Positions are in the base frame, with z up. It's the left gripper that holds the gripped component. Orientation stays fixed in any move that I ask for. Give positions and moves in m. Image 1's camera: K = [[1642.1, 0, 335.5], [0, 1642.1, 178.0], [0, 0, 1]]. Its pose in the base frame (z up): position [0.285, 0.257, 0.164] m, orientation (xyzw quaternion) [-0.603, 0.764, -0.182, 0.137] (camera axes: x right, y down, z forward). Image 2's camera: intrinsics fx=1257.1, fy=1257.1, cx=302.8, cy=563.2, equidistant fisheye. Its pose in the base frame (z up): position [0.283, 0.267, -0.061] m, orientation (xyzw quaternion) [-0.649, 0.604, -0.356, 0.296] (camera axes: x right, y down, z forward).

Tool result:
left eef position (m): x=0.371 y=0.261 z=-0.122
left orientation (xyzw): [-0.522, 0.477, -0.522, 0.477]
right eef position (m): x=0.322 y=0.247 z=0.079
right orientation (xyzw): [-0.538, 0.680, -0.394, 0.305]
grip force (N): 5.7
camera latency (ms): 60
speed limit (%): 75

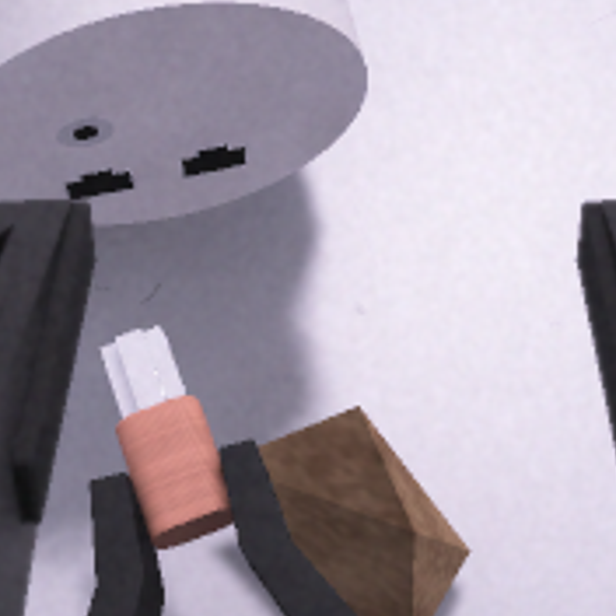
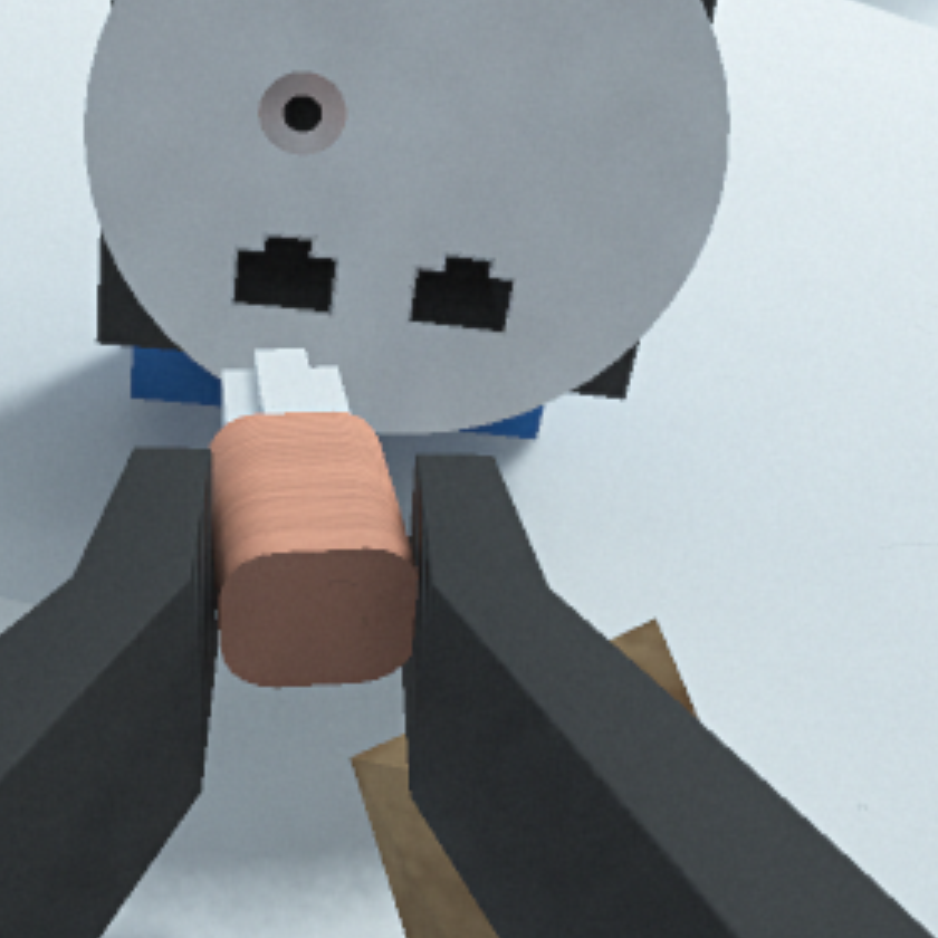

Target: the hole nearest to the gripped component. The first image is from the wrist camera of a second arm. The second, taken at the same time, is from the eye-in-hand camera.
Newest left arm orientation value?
[-0.522, 0.477, -0.522, 0.477]
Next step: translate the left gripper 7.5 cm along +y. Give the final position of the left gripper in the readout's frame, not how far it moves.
x=0.371 y=0.336 z=-0.122
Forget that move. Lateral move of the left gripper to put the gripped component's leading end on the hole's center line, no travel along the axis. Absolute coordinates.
x=0.371 y=0.261 z=-0.123
